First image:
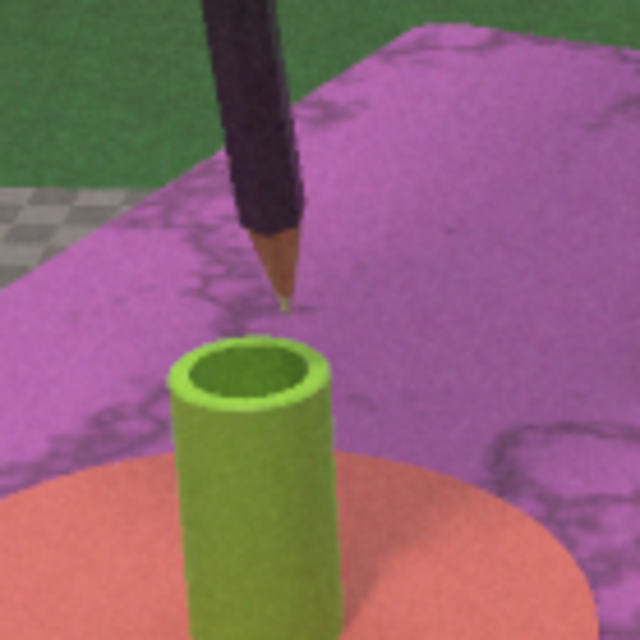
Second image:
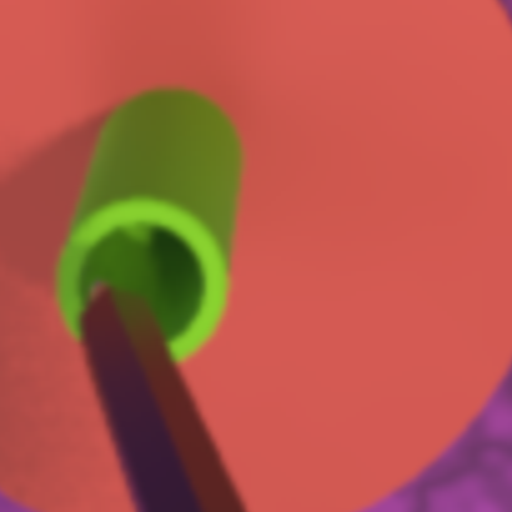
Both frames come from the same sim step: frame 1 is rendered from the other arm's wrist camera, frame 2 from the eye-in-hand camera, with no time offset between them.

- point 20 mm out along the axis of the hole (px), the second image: [123, 368]
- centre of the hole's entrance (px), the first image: [248, 370]
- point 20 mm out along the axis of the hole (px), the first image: [238, 225]
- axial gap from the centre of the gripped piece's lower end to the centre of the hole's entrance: 0.0075 m
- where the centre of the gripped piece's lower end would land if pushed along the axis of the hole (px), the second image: [105, 257]
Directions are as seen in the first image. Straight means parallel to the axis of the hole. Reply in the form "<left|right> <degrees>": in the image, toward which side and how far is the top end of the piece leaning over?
left 4
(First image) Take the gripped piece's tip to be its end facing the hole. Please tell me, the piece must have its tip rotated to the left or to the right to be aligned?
To the left.
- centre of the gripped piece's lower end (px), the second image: [98, 286]
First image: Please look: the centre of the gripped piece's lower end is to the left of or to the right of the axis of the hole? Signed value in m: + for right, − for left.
0.0054
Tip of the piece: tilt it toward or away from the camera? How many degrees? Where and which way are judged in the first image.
Toward, 15°
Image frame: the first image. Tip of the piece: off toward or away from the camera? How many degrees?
Away, 15°
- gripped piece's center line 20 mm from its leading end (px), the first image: [268, 190]
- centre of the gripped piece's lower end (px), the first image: [288, 314]
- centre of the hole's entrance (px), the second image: [141, 285]
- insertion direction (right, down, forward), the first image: [0.07, 0.91, 0.42]
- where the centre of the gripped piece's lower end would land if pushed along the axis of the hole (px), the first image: [292, 368]
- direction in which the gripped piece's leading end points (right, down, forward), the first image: [0.14, 0.76, 0.64]
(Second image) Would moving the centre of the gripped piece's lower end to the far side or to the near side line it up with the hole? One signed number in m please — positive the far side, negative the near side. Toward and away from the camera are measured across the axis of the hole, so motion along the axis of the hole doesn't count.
0.0022
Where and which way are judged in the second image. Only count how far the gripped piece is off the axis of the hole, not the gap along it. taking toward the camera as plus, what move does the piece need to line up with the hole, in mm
-2.2 mm
